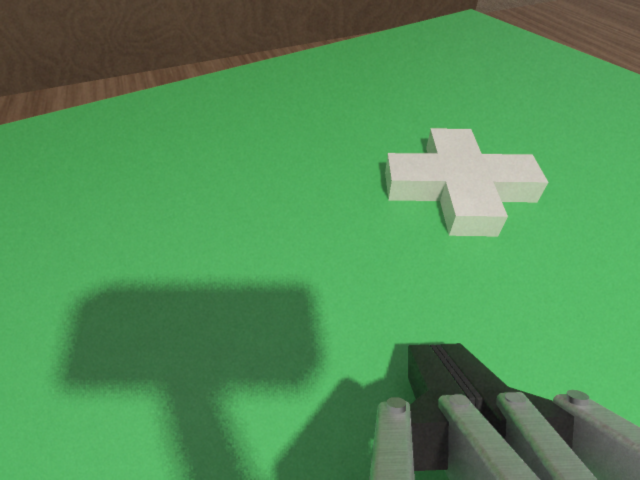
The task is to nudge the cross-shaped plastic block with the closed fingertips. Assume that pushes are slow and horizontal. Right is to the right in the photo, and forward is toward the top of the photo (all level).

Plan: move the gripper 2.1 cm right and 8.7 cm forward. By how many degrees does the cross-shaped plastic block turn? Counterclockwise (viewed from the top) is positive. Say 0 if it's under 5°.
0
